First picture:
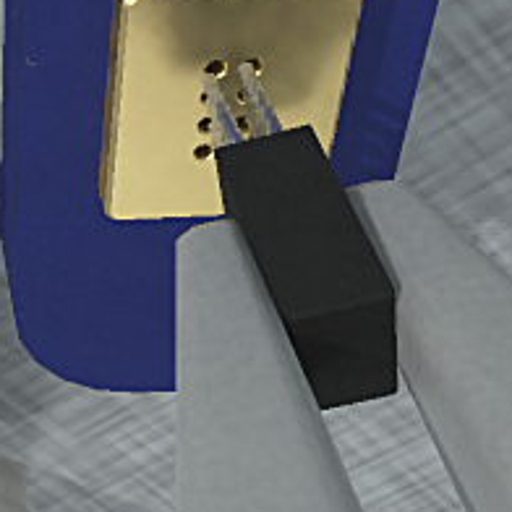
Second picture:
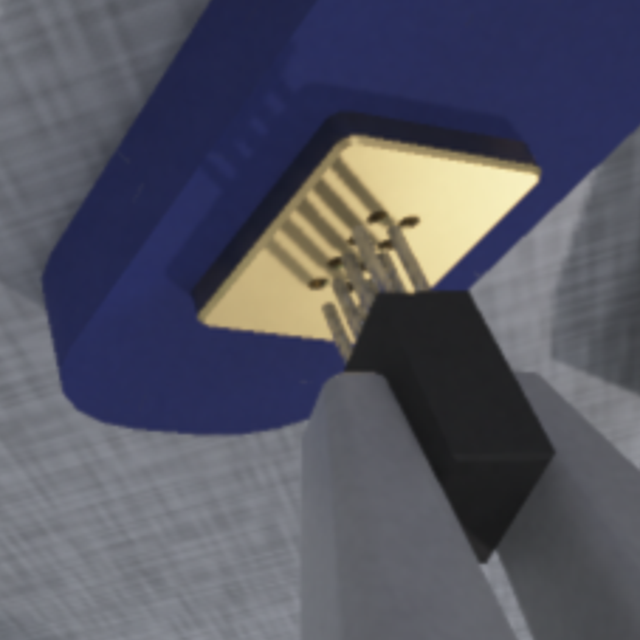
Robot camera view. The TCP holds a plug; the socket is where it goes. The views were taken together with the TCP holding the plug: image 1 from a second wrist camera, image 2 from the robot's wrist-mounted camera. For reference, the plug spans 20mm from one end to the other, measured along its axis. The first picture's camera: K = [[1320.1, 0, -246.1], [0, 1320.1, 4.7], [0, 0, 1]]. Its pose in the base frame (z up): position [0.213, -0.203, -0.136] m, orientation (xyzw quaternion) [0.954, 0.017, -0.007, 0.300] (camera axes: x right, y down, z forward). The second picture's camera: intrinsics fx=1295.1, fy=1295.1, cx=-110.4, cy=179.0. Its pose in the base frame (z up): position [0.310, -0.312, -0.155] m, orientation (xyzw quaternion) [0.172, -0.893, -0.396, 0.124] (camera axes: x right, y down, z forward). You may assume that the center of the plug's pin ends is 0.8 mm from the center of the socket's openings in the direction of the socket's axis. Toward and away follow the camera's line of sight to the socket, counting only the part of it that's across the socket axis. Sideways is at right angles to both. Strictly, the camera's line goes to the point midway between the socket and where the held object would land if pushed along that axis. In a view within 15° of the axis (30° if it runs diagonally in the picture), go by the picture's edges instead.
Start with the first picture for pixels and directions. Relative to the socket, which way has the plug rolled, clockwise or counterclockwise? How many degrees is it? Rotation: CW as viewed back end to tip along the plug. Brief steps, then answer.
Across its tip, its midline runs from (207, 115) to (256, 102)
Matched to the socket, that would run from (207, 111) to (256, 106)
So it's rolled about 14° counterclockwise
Answer: 14° counterclockwise
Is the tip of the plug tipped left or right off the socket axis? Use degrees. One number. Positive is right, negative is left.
-1
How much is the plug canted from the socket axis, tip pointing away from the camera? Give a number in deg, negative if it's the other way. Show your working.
If it were straight, the plug would be seen about 43° from end-on
It's seen about 50° from end-on
Its back end leans 50 - 43 = 7° farther from the camera, so its tip points closer to the camera
Answer: -7
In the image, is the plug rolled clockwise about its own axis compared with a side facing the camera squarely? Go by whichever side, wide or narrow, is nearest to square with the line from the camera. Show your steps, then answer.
Across its tip, its midline runs from (207, 115) to (256, 102)
Square to the camera, that would run from (208, 118) to (255, 99)
So it's rolled about 10° clockwise
Answer: Yes
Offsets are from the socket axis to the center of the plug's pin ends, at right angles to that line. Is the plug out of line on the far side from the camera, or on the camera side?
On the camera side, 0.8 mm.
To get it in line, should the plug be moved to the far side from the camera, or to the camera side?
To the far side from the camera, 0.8 mm.
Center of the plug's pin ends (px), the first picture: (231, 109)
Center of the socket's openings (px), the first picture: (227, 111)
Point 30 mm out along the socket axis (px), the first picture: (382, 476)
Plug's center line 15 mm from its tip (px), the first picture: (311, 283)
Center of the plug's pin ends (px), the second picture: (359, 269)
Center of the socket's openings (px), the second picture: (362, 254)
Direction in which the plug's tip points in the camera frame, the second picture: [-0.05, -0.66, 0.75]
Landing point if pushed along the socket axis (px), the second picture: (356, 261)
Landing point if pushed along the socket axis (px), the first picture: (228, 102)
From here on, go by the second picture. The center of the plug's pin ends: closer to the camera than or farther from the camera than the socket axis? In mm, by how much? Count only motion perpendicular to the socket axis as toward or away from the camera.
0.6 mm farther
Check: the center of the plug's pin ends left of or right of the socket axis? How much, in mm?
0.6 mm left
